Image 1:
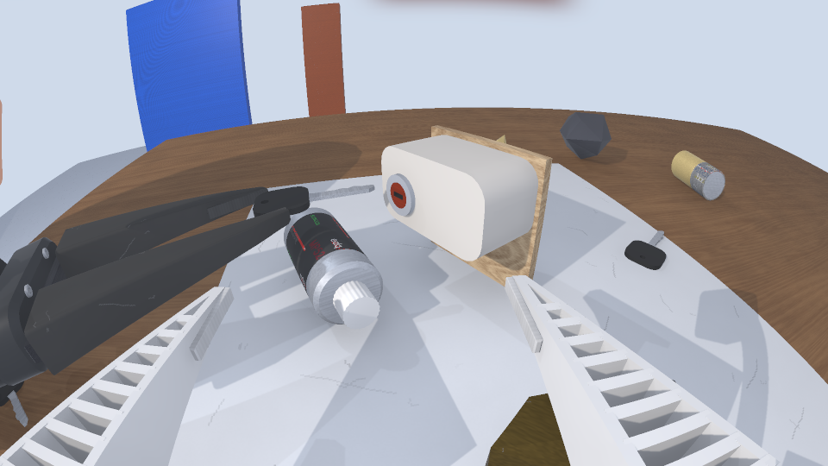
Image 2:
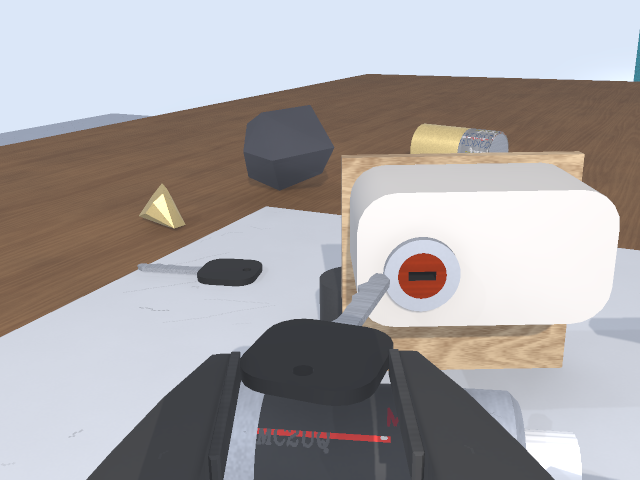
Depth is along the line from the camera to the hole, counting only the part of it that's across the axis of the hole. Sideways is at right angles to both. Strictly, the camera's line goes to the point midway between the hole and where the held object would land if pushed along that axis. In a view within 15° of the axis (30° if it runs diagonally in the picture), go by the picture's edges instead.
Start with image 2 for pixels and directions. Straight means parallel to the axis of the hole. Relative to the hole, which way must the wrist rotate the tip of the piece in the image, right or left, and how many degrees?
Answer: Left, 20 degrees

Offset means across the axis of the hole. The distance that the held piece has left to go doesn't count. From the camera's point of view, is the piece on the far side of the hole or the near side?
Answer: The near side

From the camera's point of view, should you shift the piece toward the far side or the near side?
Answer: The far side

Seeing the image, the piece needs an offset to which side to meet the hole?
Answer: The right

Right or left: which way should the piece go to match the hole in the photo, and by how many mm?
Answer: Right, 10.1 mm

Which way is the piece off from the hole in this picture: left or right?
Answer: left
